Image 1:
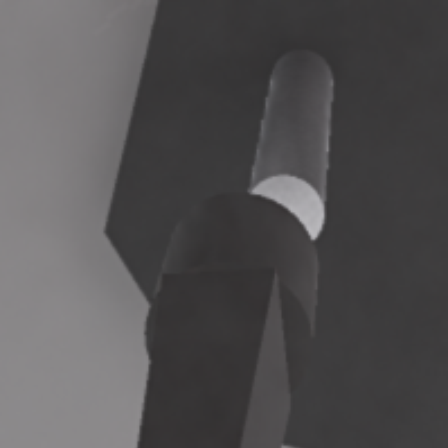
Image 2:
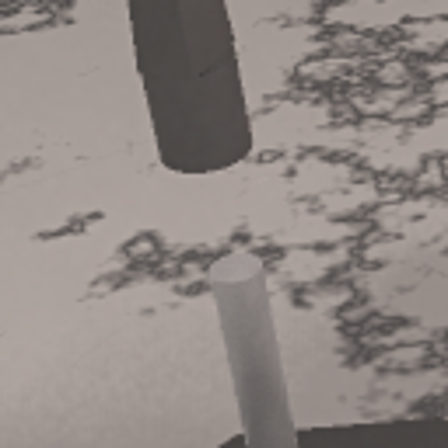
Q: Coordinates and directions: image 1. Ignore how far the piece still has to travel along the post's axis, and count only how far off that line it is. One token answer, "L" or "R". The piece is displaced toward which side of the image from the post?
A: L
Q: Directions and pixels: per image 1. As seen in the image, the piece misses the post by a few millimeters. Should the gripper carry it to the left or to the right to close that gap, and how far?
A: To the right, 3 mm
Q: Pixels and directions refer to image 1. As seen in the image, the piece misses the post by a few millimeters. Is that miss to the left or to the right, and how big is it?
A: To the left, 3 mm
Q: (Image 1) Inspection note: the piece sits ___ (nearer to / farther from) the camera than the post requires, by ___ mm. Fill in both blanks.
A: Nearer to, 2 mm
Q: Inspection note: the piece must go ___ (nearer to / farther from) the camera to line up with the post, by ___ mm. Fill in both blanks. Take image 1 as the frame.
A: Farther from, 2 mm
